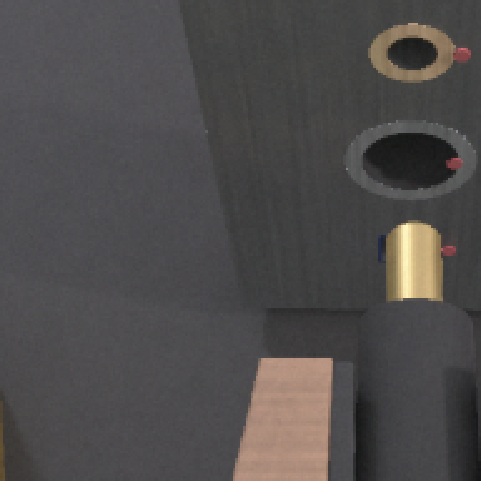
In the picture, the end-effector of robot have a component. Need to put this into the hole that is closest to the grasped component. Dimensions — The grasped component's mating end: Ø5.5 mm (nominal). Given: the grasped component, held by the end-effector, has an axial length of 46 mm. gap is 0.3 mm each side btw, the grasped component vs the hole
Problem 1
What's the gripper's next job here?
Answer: It's lined up and straight, so guide it straight in.
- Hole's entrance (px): (412, 53)
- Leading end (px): (414, 232)
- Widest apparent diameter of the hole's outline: 51 px
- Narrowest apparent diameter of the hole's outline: 34 px
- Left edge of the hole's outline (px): (386, 53)
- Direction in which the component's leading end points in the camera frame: [0.02, -0.76, 0.65]
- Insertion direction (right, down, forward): [0.02, -0.77, 0.64]
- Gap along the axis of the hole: 24.8 mm
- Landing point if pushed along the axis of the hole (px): (412, 53)
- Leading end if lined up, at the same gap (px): (413, 232)
